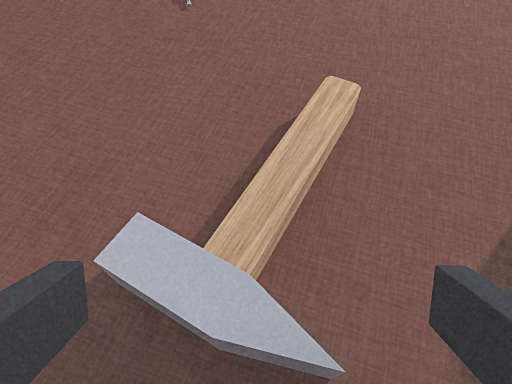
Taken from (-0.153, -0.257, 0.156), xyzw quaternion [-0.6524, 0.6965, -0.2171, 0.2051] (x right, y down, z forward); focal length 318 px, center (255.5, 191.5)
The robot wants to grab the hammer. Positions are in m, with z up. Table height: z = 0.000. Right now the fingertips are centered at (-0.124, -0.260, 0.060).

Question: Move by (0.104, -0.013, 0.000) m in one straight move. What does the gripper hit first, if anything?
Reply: Nothing

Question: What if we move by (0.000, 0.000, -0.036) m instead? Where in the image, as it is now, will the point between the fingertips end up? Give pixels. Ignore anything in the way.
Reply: (257, 321)

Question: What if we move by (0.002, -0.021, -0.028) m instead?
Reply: (313, 308)

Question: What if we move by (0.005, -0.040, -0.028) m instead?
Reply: (360, 296)

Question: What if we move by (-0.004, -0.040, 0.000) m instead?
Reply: (393, 299)

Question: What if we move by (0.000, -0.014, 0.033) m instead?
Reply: (321, 243)
